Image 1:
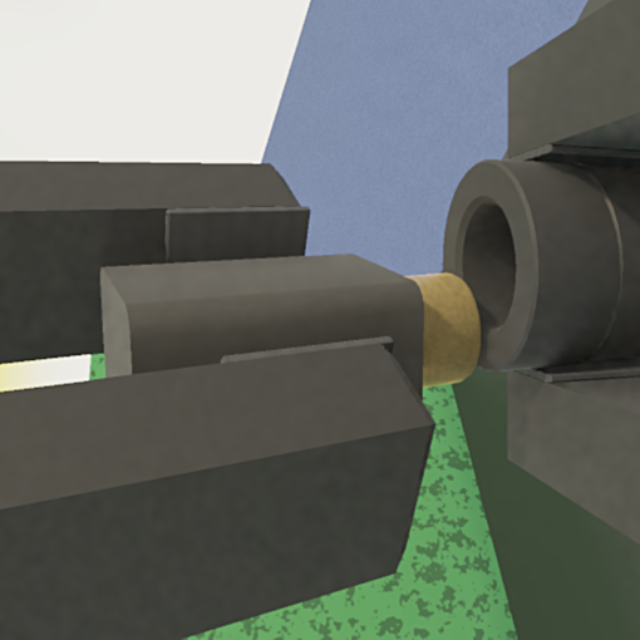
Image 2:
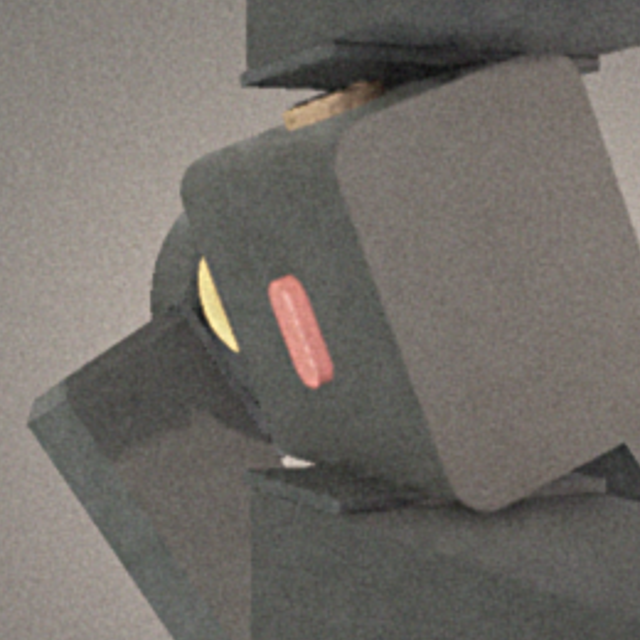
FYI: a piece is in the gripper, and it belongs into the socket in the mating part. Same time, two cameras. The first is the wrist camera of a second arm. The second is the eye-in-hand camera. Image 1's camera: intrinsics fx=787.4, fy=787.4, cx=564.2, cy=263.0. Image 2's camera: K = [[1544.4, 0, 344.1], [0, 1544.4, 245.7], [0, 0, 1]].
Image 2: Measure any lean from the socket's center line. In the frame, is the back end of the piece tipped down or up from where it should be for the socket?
down
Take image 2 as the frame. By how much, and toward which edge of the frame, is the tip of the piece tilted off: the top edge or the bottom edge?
4° toward the top edge
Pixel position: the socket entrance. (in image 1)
(483, 265)
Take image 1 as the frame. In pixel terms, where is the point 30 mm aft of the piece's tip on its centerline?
(211, 356)
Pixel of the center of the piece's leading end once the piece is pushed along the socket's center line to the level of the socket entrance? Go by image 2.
(272, 280)
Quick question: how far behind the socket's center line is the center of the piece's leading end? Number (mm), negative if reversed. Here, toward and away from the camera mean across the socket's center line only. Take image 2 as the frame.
-10
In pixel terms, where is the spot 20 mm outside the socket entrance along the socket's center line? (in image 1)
(323, 270)
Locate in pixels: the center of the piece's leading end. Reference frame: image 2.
(279, 278)
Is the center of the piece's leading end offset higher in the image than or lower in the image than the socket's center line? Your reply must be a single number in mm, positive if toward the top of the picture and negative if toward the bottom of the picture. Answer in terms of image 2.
2
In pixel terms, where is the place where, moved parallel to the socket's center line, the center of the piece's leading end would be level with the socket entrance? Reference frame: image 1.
(465, 326)
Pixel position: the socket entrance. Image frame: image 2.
(377, 285)
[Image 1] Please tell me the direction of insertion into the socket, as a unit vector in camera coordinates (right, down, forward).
[0.85, -0.02, 0.52]
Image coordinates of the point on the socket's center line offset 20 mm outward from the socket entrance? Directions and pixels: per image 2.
(490, 265)
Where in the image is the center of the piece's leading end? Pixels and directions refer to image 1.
(455, 327)
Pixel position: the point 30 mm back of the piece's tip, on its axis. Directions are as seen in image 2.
(446, 277)
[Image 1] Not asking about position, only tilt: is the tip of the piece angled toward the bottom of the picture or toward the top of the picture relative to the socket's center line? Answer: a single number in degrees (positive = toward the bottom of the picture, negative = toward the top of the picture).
-2
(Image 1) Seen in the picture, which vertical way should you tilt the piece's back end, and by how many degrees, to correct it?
Up, 2°
